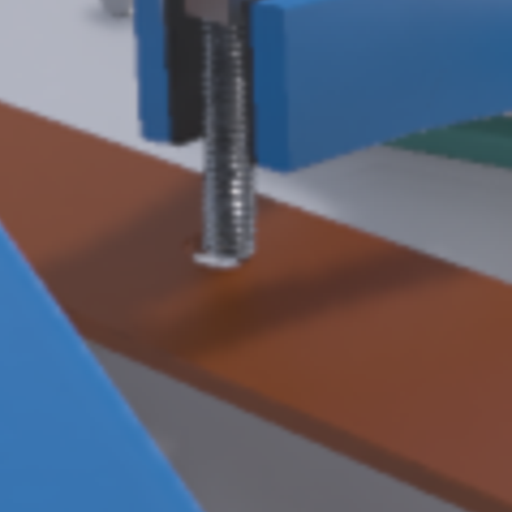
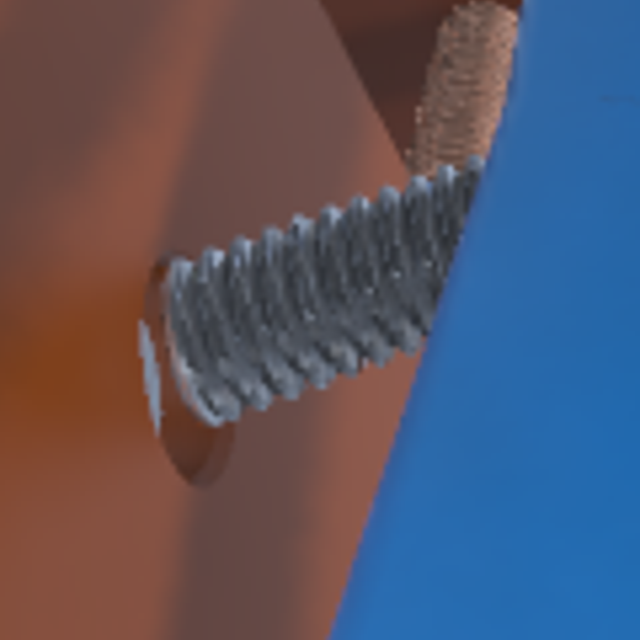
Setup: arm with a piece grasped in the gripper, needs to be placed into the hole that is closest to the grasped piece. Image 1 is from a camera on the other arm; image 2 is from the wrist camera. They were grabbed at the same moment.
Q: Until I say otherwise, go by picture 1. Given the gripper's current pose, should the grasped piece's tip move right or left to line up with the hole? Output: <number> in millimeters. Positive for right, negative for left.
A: -1
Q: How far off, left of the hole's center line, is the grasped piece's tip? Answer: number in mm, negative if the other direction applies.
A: -1
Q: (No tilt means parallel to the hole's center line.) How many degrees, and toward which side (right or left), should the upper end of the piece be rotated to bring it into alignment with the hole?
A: 4.5° to the right
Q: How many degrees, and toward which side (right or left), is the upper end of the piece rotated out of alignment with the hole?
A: 4.5° to the left
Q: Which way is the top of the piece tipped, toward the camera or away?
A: toward
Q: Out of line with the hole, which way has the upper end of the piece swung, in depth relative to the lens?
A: Toward the lens
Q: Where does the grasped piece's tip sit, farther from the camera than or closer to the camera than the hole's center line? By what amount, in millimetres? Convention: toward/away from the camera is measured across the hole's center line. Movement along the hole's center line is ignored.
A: 0 mm
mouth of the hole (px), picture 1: [217, 249]
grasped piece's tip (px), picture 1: [229, 248]
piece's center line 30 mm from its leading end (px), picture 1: [229, 21]
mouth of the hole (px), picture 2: [190, 366]
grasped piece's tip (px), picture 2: [188, 345]
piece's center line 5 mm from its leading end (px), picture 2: [327, 295]
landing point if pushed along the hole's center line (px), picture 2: [174, 349]
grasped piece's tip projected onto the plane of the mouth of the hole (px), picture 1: [228, 252]
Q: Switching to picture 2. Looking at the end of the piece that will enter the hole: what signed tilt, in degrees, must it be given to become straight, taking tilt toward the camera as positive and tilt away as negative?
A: -5.9°
